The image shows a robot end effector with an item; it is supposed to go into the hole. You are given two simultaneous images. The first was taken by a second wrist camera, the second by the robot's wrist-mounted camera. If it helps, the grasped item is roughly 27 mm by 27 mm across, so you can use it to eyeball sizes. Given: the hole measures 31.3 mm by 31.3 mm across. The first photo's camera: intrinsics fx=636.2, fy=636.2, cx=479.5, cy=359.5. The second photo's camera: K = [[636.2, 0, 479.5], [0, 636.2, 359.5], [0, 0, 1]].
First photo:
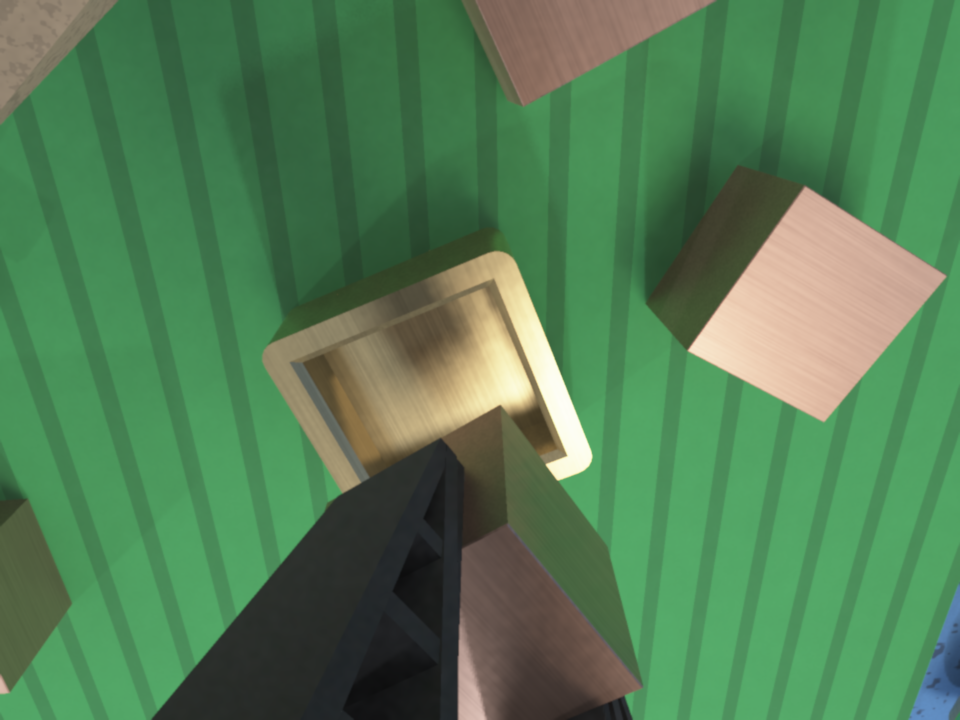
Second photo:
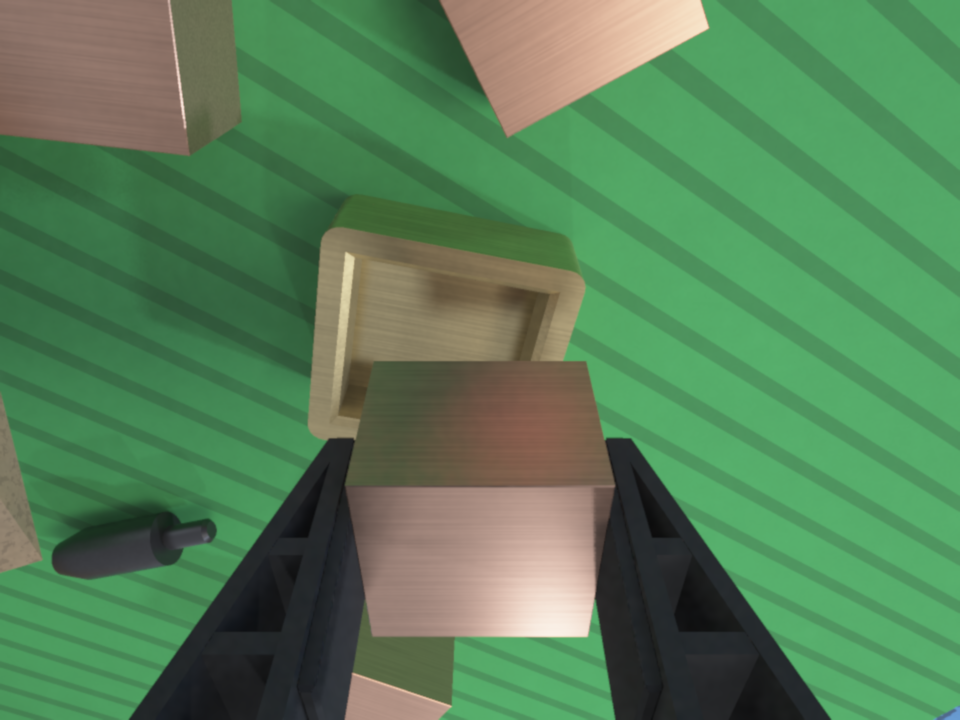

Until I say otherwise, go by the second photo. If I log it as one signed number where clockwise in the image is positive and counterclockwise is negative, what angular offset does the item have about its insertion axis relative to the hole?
-11°

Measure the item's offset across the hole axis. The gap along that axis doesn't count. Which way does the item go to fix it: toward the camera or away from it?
Away from the camera, 1 mm.

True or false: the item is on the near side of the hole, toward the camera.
True

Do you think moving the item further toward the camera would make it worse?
Yes

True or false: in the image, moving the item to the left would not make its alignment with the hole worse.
True

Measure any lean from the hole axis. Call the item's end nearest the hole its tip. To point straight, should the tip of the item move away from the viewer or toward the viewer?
away
